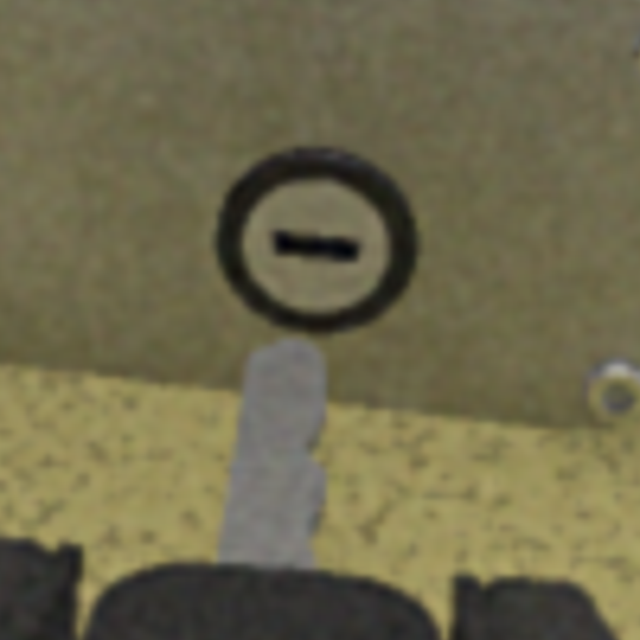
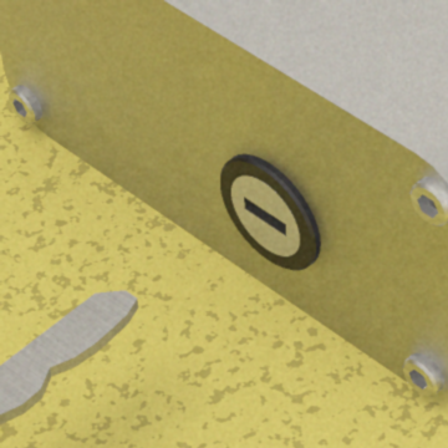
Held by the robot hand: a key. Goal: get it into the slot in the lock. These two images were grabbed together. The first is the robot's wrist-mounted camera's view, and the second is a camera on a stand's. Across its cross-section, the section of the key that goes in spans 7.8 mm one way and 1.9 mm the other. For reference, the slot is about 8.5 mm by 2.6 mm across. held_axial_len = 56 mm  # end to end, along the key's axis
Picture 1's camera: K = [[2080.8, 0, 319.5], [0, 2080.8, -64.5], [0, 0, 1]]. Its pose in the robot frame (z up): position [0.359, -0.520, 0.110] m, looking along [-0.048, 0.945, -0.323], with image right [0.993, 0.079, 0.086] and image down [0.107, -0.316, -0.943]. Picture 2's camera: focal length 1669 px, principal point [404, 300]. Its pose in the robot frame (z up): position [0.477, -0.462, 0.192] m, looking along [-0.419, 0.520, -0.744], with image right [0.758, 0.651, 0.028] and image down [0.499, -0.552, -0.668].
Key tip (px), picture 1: [298, 350]
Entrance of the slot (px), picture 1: [315, 246]
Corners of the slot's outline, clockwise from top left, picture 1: [272, 229], [361, 239], [358, 263], [270, 253]
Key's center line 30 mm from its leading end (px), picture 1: [273, 564]
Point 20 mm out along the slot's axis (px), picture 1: [297, 352]
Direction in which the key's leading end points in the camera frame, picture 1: [0.05, -0.30, 0.95]
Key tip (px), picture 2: [131, 299]
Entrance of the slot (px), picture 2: [265, 216]
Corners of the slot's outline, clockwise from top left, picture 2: [244, 196], [286, 224], [286, 236], [244, 208]
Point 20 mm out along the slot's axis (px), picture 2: [166, 291]
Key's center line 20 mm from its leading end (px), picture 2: [21, 384]
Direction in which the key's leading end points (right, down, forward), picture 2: [0.63, -0.56, 0.55]
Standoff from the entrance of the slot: 26.4 mm
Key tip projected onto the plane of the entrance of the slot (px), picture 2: [266, 198]
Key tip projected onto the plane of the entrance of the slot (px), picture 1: [322, 210]
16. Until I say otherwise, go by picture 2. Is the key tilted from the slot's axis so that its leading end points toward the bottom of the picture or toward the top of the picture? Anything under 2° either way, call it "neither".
neither
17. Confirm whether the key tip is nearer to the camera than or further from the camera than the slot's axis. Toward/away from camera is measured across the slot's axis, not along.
Nearer
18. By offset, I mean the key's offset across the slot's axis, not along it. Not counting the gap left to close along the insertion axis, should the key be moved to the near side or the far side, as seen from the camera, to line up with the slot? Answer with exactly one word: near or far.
far
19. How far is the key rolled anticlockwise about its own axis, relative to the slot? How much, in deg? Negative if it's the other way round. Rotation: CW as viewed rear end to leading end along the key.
2
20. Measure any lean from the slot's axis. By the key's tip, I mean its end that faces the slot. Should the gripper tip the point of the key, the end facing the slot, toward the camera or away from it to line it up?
Toward the camera
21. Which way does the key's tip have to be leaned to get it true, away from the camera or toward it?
Toward
